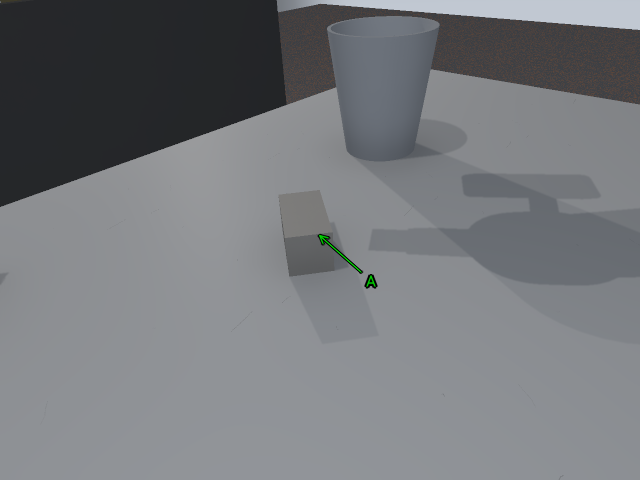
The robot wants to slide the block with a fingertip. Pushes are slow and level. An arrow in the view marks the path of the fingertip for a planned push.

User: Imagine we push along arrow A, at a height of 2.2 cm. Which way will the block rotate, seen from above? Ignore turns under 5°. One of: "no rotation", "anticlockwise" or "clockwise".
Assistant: no rotation
